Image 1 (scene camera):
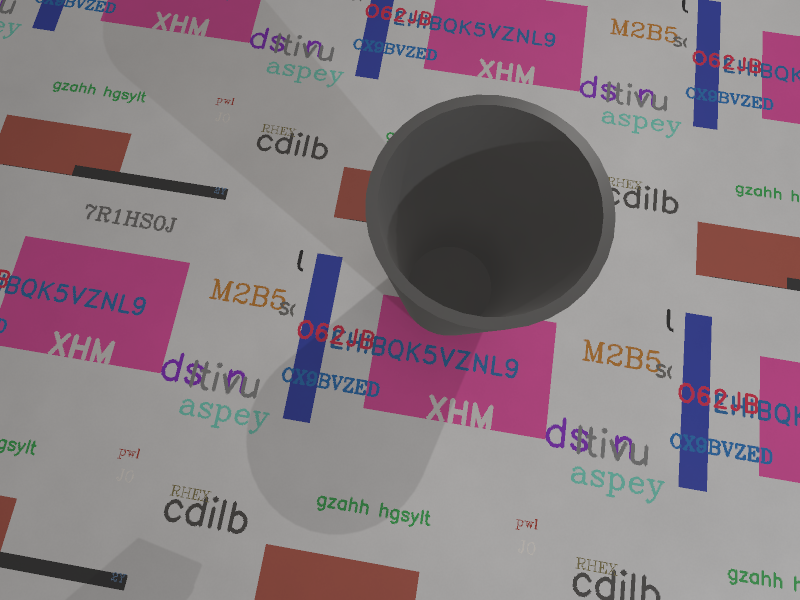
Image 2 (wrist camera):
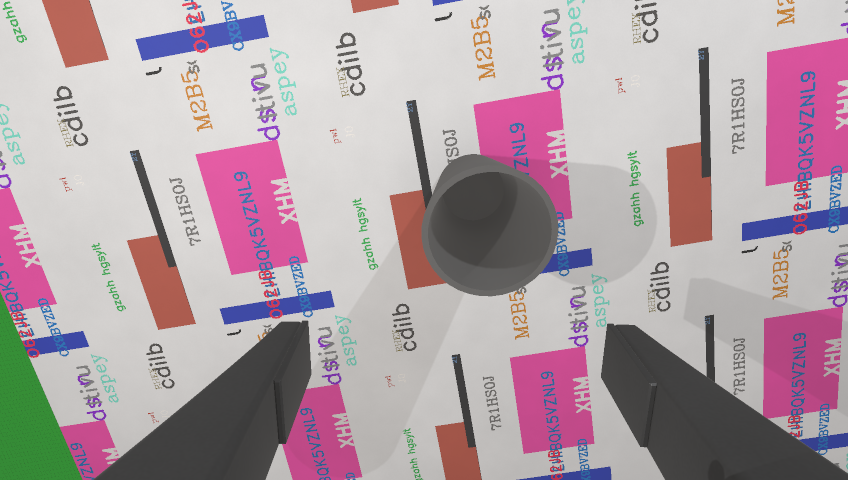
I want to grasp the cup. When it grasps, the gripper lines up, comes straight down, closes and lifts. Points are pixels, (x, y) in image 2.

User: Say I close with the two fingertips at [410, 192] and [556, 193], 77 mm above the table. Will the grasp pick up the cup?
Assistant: Yes.
